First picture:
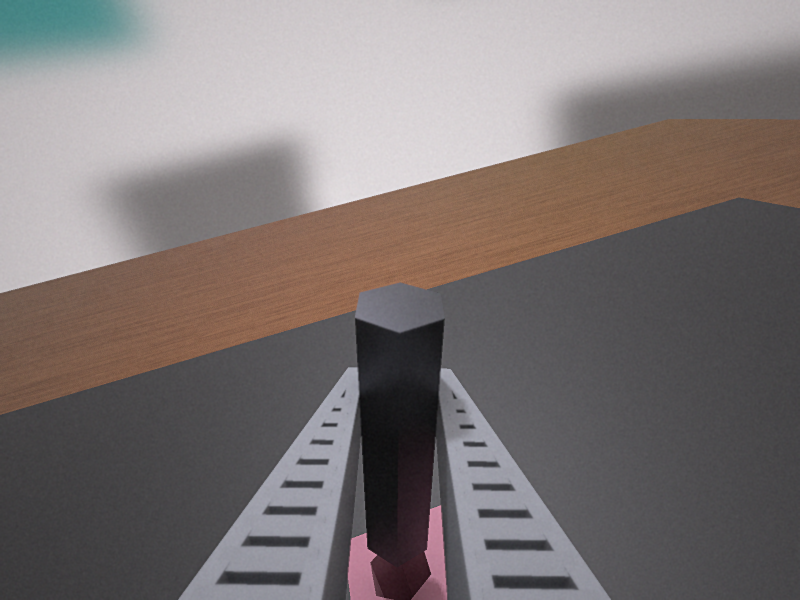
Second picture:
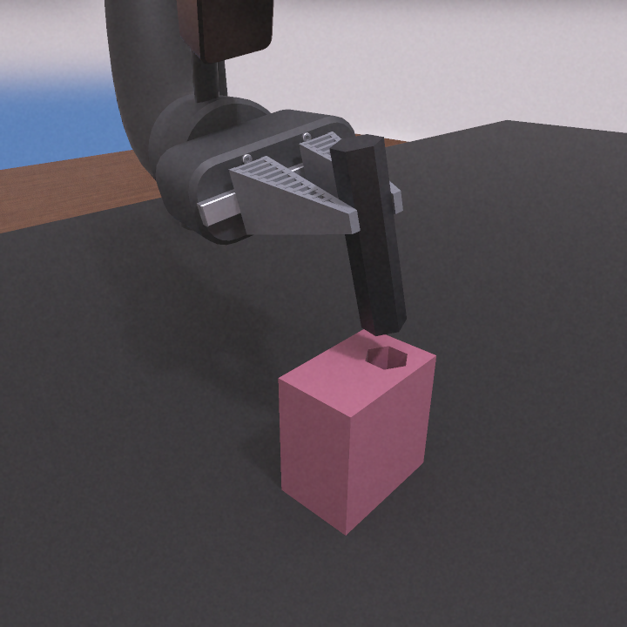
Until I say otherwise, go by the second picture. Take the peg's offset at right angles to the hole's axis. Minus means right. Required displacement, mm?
-2.3 mm

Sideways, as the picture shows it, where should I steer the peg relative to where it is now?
Further right

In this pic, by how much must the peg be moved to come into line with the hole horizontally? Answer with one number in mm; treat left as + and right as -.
-2.3 mm

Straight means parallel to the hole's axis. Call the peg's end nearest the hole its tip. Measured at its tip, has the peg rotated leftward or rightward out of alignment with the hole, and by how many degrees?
Rightward, 10°

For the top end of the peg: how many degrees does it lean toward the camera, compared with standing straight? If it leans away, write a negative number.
+6°

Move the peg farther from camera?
Yes

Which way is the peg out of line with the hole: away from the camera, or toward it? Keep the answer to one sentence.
It is out of line toward the camera.

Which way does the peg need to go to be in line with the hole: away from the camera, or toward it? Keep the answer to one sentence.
It needs to go away from the camera.

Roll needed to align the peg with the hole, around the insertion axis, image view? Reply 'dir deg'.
ccw 15

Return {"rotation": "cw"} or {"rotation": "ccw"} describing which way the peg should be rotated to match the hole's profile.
{"rotation": "ccw"}
